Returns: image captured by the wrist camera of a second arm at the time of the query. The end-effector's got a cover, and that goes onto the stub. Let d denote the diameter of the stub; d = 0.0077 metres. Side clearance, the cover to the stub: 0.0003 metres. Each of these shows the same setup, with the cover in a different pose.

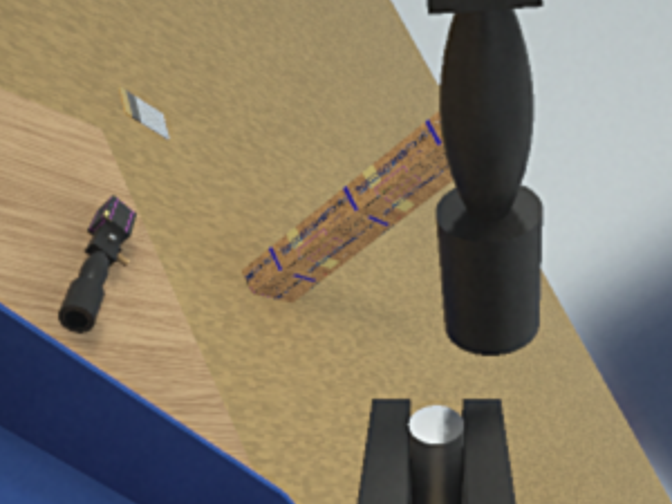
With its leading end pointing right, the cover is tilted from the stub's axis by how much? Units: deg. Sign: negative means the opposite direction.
4

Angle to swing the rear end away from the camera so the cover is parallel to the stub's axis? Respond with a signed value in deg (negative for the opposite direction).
4

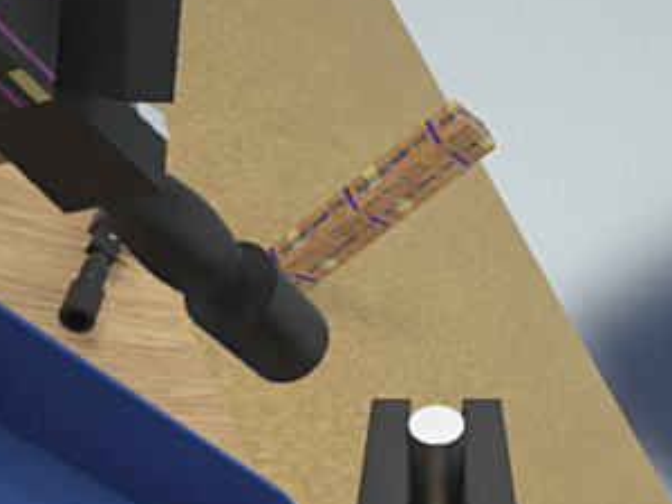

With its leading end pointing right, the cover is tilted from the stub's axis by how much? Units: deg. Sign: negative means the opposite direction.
17

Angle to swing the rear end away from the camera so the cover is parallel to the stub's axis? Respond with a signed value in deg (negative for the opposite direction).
26

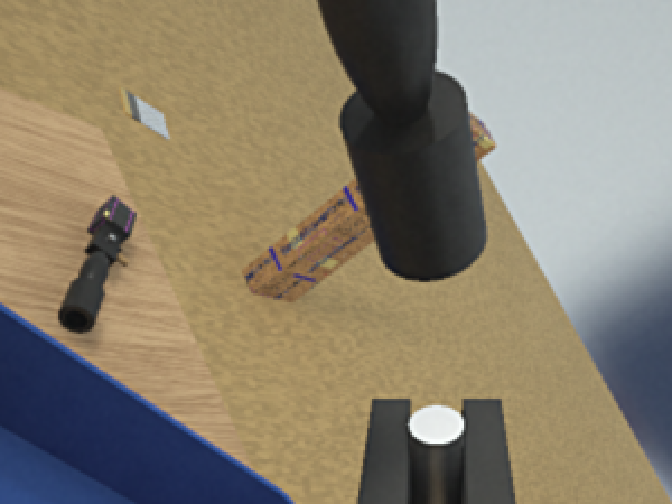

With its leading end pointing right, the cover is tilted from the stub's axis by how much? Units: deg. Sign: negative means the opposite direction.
9

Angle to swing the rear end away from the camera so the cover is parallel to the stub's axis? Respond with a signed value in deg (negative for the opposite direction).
13

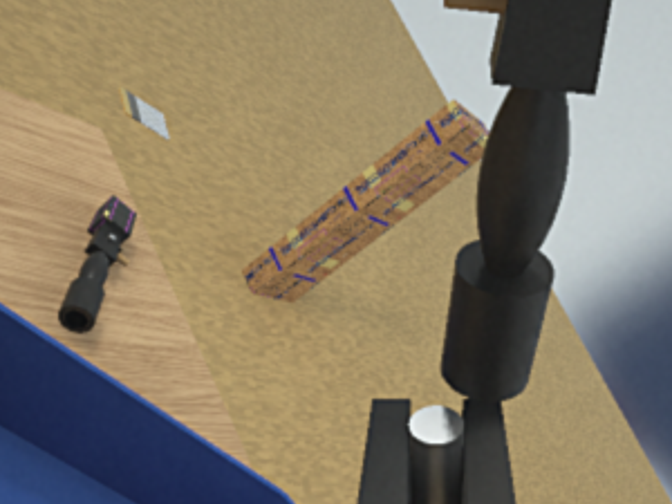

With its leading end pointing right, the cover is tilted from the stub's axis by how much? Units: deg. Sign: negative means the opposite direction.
-6

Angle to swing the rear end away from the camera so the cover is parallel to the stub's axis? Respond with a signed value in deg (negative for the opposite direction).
1

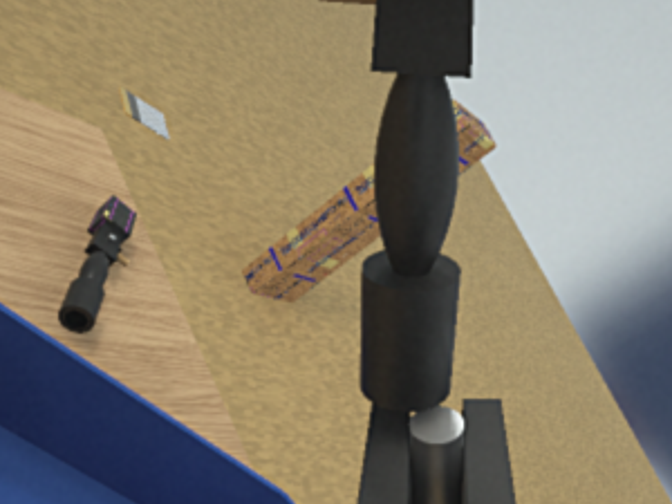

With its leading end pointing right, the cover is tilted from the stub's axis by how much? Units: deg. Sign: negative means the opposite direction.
-4

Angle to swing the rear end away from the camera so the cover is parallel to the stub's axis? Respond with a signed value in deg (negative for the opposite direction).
-9

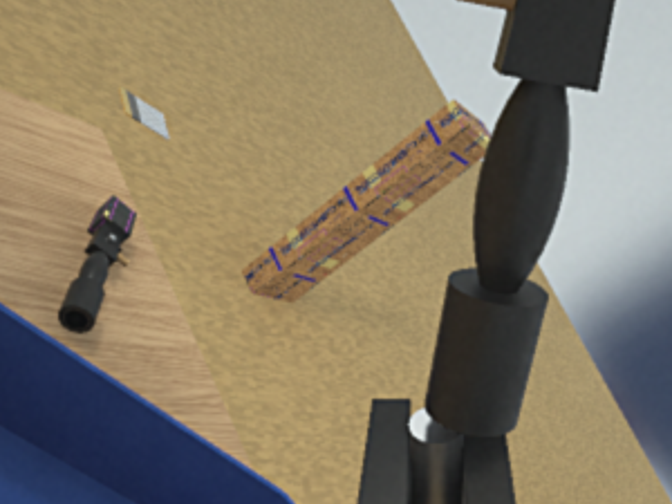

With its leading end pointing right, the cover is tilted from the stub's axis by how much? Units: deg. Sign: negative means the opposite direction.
-10

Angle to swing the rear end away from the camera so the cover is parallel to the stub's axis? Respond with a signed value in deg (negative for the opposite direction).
-16
